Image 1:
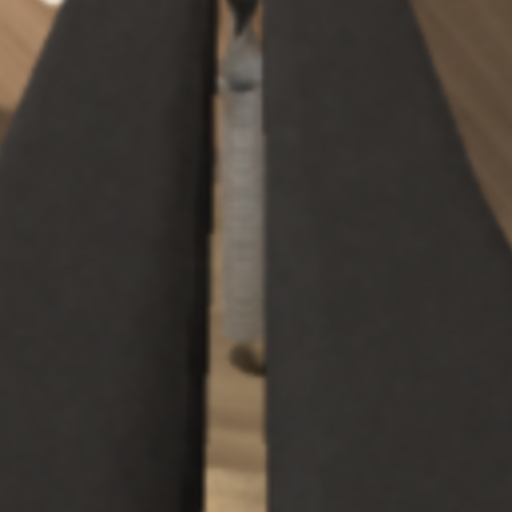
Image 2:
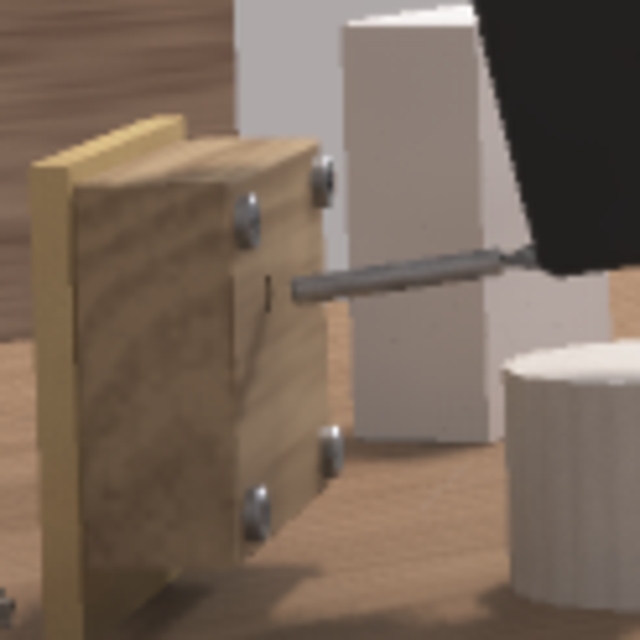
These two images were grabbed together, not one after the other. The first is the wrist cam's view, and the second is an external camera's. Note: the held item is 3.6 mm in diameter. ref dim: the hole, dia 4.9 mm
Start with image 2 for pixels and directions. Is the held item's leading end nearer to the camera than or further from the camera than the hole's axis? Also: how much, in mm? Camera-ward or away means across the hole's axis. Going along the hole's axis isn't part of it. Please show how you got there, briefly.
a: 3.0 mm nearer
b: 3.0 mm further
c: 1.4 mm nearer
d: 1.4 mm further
Image 2: leading end at (291, 292), hole at (268, 293)
Image 1: leading end at (244, 332), hole at (255, 359)
Let g be the gap along the axis, d the offset away from image 2's camera, and s the offset downward in image 2
s ≈ -0.2 mm
In image 2 it looks 2.9 mm out along the axis: 0.98 g + 0.19 d = 2.9
In image 1 it looks -1.4 mm across the axis (right is positive): -1.0 d = -1.4
Solving: g = 2.7 mm, d = 1.4 mm
Answer: d
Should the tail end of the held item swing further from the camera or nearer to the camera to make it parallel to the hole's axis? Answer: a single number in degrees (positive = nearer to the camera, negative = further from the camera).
8
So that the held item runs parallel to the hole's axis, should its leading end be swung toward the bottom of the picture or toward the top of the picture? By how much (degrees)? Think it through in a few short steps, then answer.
Leading end at (291, 292)
20 mm back along its center line: (452, 268)
If it were straight, that would be at (452, 289)
The difference has a component of 20.5 px toward the top of the picture
At about 8.15 px/mm, that's 20.5 / 8.15 = 2.5 mm
Its tail end leans asin(2.5 / 20) = 7° that way, so its leading end points toward the bottom of the picture
Answer: 7° up
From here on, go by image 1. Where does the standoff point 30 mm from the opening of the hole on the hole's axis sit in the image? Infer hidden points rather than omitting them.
(311, 53)
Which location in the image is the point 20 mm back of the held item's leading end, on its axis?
(242, 142)
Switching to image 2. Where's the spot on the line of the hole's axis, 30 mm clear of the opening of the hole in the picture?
(510, 289)
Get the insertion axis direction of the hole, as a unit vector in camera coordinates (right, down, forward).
[-1.00, 0.03, 0.09]
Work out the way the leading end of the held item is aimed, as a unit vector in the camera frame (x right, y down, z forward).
[-0.99, 0.14, -0.06]
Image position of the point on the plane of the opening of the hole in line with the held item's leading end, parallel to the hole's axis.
(270, 292)
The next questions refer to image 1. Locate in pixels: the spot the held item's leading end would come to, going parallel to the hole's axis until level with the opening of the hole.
(239, 357)
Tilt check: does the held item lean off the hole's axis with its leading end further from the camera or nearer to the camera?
Further
